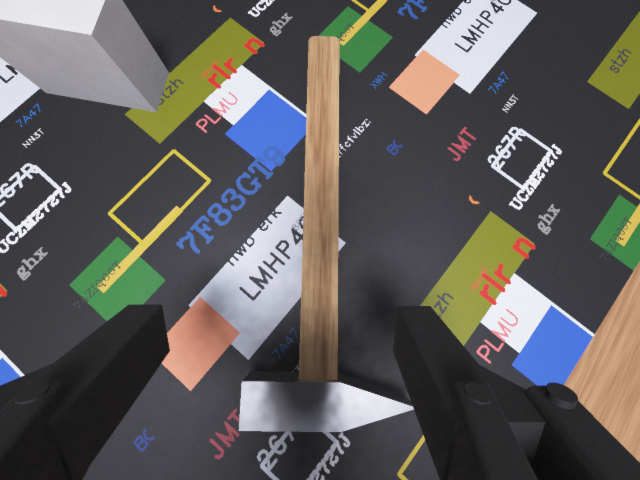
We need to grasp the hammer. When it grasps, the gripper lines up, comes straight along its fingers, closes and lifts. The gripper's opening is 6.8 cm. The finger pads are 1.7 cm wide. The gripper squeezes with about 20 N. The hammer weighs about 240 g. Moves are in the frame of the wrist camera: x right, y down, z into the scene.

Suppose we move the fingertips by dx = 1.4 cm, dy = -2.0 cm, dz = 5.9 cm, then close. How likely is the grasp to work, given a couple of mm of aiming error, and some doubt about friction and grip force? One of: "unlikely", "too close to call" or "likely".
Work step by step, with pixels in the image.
Open fingertips: [256, 253] and [394, 254]
Their height above the table: 2.3 cm
Way in: clear.
Between the pads: nothing. They close 0.4 cm short of it.
Answer: unlikely

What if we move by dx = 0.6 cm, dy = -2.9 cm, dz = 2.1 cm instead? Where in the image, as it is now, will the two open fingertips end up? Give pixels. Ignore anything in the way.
[212, 232] and [398, 234]

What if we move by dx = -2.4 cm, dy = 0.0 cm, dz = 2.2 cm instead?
[130, 311] and [315, 312]

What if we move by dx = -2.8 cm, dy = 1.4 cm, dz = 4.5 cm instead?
[155, 329] and [308, 330]

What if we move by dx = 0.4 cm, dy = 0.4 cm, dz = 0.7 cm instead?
[187, 336] and [401, 337]

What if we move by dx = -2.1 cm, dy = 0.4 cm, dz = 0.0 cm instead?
[95, 343] and [325, 344]

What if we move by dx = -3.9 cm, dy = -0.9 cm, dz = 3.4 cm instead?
[111, 283] and [278, 284]
